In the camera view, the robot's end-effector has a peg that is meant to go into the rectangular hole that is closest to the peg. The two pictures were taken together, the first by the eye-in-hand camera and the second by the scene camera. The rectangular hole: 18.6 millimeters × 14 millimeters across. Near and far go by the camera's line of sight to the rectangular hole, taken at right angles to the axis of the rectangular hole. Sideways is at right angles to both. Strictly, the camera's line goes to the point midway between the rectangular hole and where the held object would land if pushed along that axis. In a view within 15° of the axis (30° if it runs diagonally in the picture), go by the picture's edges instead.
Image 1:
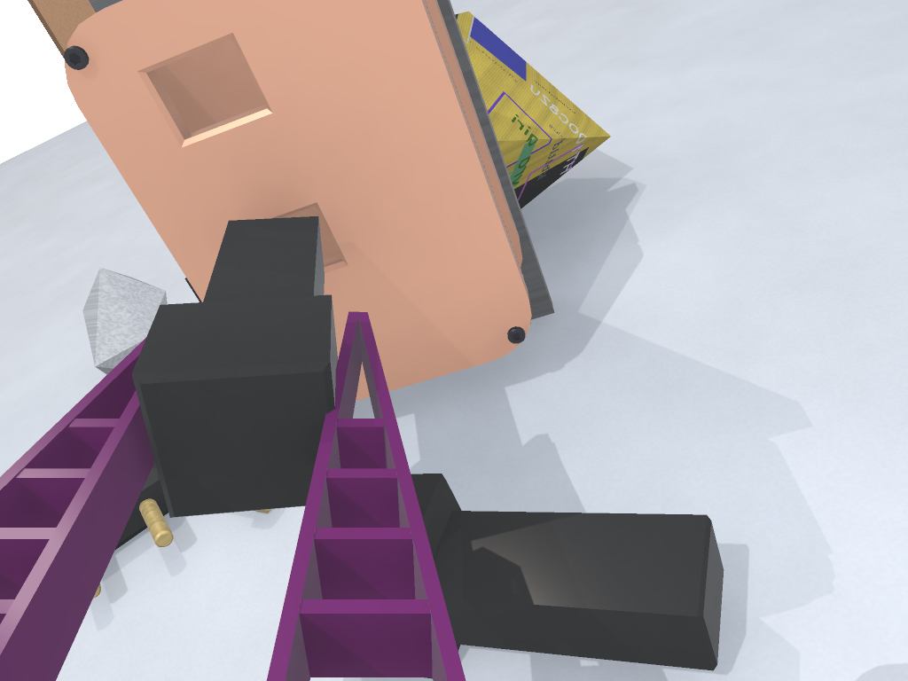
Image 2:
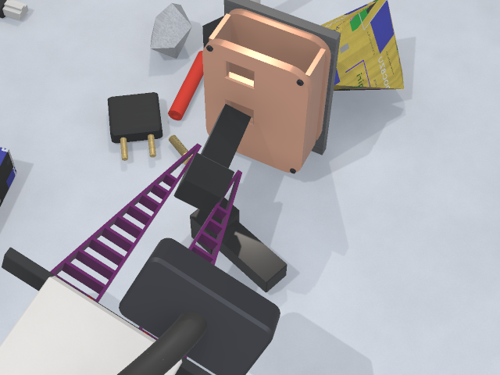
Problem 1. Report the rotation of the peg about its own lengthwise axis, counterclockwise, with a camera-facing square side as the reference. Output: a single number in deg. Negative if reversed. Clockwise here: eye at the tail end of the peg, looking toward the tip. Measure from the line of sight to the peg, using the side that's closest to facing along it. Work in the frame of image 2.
-4
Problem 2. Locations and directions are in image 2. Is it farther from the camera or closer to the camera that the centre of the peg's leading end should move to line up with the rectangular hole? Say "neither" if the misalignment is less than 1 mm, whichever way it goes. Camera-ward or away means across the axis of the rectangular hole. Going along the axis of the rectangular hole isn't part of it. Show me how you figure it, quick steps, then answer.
Image 2: tip at (235,115), rectangular hole at (239,112)
Image 1: tip at (278,247), rectangular hole at (290,249)
Let g be the gap along the axis, d the offset away from image 2's camera, and s the offset to the right in image 2
s ≈ -1.2 mm
In image 2 it looks 2.7 mm out along the axis: 0.83 g + 0.56 d = 2.7
In image 1 it looks 0.5 mm out along the axis: 0.49 g + 0.79 d - 0.36 s = 0.5
Solving: g = 5.5 mm, d = -3.3 mm
So: farther
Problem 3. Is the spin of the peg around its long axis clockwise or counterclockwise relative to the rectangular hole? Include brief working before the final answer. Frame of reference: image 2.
Across its tip, its midline runs from (223,109) to (247,121)
Matched to the rectangular hole, that would run from (222,111) to (248,118)
So it's rolled about 20° clockwise
So: clockwise
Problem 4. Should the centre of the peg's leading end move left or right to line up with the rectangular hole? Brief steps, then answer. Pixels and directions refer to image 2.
Tip at (235,115), rectangular hole at (239,112)
Gap along the axis ≈ 5.5 mm
Pushed straight in, it lands at (239,109)
Its miss has a component of 1.9 px left
Scale that way ≈ 1.58 px/mm
Offset = 1.9 / 1.58 = 1.2 mm
So: right
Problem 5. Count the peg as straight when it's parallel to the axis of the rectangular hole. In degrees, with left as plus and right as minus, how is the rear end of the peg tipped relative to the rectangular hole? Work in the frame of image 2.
-7°
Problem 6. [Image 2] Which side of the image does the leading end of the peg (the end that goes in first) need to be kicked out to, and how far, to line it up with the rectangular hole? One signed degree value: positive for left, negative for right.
-7°
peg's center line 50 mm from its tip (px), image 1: (256,382)
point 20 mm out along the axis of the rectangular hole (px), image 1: (272,296)
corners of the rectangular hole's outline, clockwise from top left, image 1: (236,235), (314,207), (342,263), (267,288)
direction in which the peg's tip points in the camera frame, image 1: [-0.12, -0.52, 0.84]
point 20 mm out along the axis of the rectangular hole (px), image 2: (224,134)
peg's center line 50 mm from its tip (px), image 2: (207,176)
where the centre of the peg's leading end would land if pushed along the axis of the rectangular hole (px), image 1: (282,235)
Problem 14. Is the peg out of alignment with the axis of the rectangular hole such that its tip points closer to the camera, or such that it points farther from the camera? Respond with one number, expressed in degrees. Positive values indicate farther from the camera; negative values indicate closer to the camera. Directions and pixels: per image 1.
5
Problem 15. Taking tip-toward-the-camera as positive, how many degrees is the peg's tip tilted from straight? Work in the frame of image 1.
-5 degrees
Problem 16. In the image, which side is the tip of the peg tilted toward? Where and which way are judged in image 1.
Left
